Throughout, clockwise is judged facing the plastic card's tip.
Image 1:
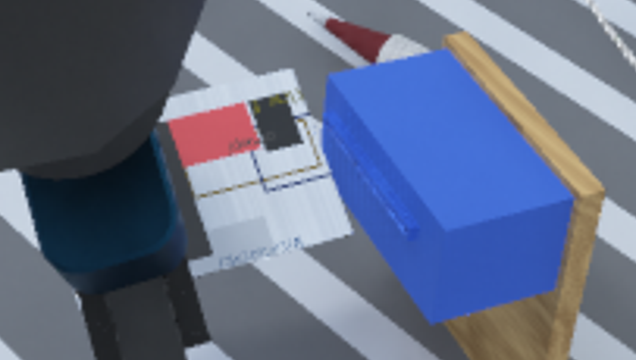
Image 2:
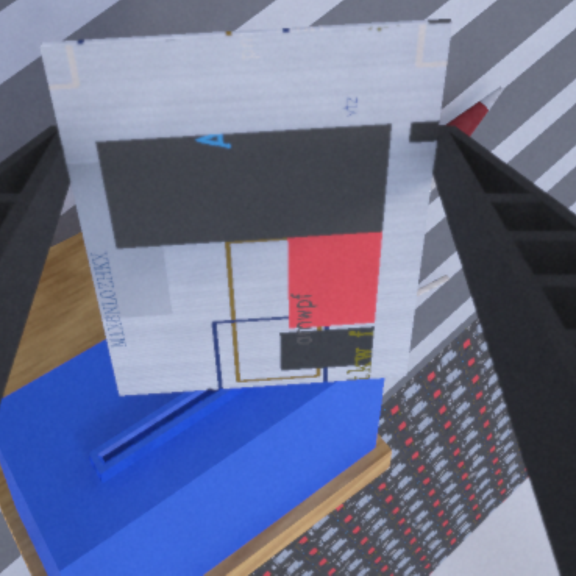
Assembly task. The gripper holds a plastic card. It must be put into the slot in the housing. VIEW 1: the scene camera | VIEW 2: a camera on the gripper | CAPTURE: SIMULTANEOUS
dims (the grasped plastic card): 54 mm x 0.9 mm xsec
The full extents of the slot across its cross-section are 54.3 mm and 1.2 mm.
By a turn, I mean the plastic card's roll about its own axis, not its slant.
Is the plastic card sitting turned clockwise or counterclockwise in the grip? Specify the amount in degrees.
clockwise, 3 degrees
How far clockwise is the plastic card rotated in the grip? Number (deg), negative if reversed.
3
